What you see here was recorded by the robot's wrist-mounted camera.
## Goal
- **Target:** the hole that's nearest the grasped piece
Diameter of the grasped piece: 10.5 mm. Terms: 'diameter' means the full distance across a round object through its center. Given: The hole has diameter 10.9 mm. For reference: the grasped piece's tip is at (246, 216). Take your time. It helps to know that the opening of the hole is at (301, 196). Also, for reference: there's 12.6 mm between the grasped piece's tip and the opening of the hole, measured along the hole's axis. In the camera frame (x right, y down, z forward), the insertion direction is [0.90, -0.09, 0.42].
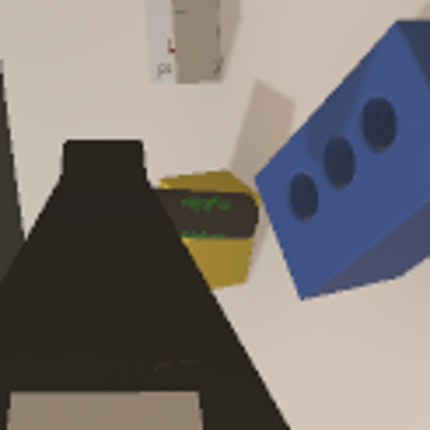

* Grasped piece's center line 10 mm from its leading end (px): (209, 214)
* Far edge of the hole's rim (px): (287, 198)
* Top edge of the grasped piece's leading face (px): (245, 194)
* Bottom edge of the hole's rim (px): (304, 219)
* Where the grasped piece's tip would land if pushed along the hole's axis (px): (291, 209)
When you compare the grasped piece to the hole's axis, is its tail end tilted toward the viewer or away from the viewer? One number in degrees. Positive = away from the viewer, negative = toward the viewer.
-4.1
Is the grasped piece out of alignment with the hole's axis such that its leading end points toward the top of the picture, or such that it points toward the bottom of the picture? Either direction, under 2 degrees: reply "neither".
Down
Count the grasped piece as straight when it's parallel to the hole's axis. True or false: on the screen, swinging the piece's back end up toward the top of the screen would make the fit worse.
True
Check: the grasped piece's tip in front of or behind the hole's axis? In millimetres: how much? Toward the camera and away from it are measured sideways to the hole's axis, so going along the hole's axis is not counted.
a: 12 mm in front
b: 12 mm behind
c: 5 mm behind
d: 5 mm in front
c
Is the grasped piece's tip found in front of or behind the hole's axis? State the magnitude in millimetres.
5 mm behind
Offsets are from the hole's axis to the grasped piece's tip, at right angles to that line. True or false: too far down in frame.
True
